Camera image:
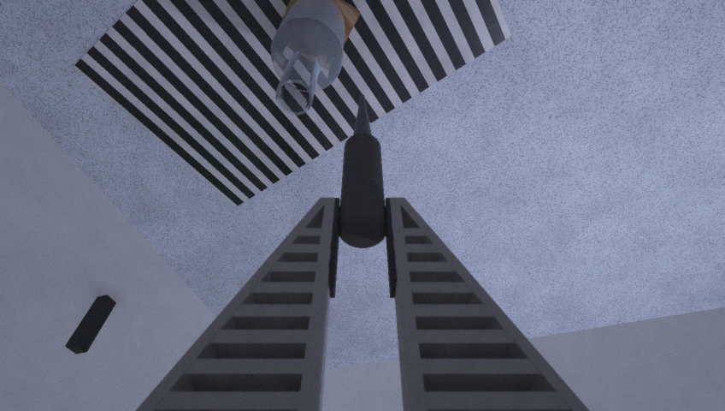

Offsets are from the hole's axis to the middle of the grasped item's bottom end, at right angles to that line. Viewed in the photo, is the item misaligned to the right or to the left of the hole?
Right
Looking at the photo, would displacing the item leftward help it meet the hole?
Yes
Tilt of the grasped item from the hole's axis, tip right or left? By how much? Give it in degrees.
right, 0.9°
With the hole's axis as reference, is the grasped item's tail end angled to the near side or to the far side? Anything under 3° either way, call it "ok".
ok
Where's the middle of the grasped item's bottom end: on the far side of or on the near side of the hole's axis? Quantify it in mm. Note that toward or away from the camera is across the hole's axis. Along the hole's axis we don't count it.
near side, 12.2 mm
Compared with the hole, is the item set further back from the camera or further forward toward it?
Further forward
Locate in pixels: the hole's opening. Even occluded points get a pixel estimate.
(294, 97)
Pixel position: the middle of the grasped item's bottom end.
(362, 96)
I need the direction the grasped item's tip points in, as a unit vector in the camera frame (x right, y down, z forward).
[0.00, -0.65, 0.76]
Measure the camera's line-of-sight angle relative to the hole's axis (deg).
24.3°
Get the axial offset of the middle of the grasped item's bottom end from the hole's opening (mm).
11.7 mm
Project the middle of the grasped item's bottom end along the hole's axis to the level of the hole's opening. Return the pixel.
(362, 87)
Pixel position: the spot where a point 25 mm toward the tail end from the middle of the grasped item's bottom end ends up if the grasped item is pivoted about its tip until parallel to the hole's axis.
(363, 119)
